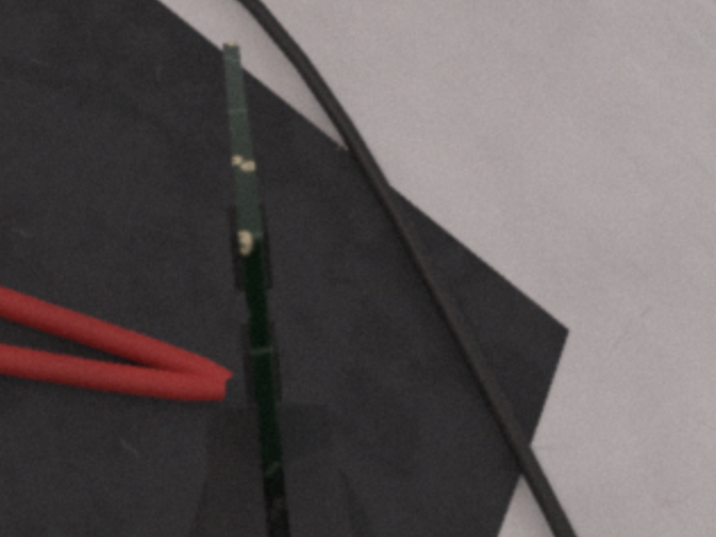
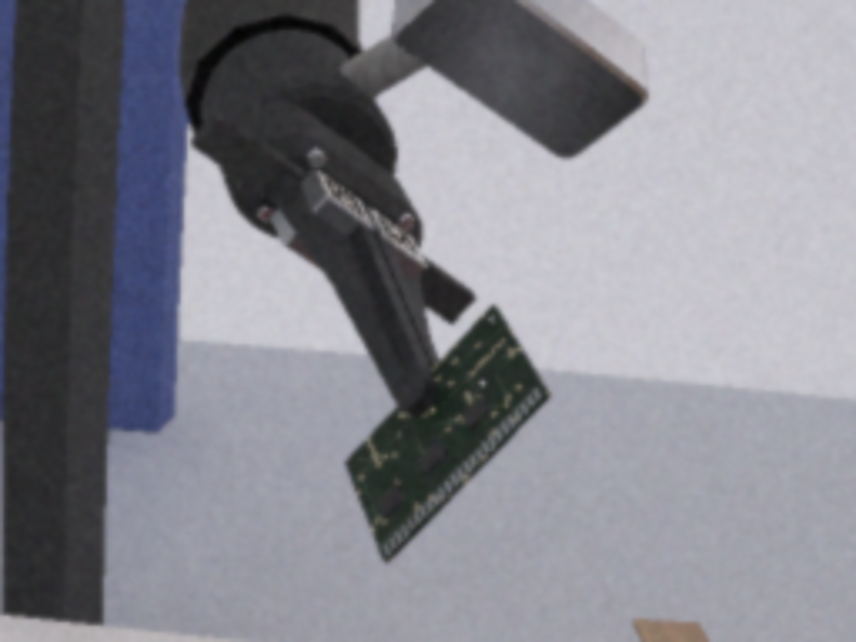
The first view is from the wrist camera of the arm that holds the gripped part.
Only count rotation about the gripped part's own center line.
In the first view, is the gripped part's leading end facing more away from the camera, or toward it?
Away
